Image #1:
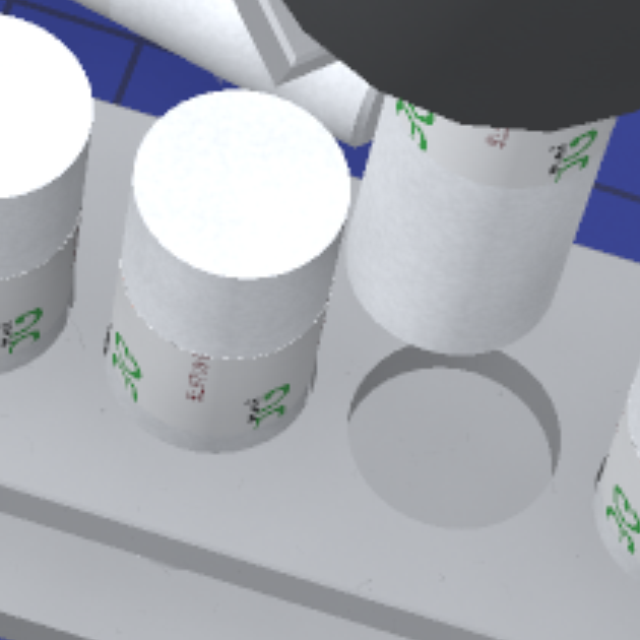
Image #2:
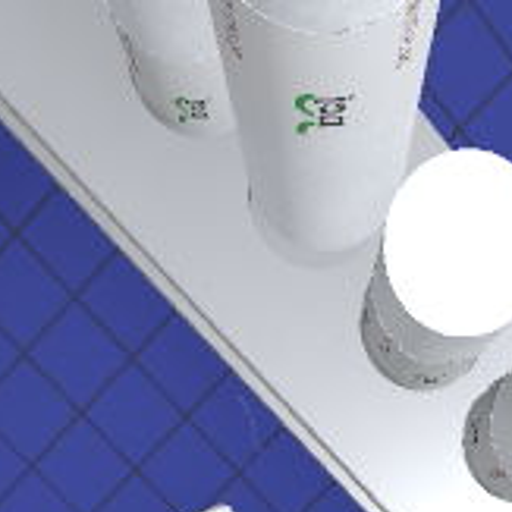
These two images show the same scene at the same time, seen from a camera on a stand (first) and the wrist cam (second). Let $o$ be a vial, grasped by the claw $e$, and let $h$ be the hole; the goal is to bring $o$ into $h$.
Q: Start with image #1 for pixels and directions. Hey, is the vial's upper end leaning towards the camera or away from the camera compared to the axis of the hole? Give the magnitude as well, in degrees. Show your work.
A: If it were straight, the vial would be seen about 30° from end-on
It's seen about 32° from end-on
Its upper end leans 32 - 30 = 2° away from the camera, so its tip points towards the camera
So: Away, 2°

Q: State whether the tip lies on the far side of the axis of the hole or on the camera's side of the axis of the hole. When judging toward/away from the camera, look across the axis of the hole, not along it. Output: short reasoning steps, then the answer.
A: Image #1: tip at (450, 266), hole at (454, 433)
Image #2: tip at (325, 165), hole at (315, 194)
Let g be the gap along the axis, d the offset away from image #1's camera, and s the offset to the right in image #1
s ≈ -4.9 mm
In image #1 it looks 16.1 mm out along the axis: 0.48 g + 0.88 d + 0.01 s = 16.1
In image #2 it looks 3.4 mm out along the axis: 0.35 g - 0.72 d + 0.6 s = 3.4
Solving: g = 26.3 mm, d = 4.0 mm
So: Far side
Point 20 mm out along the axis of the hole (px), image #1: (479, 342)
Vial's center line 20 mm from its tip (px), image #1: (482, 163)
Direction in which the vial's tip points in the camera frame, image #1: [-0.10, 0.49, 0.87]
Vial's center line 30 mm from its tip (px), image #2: (323, 27)
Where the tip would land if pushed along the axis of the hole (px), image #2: (320, 237)
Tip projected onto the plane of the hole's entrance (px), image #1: (418, 388)
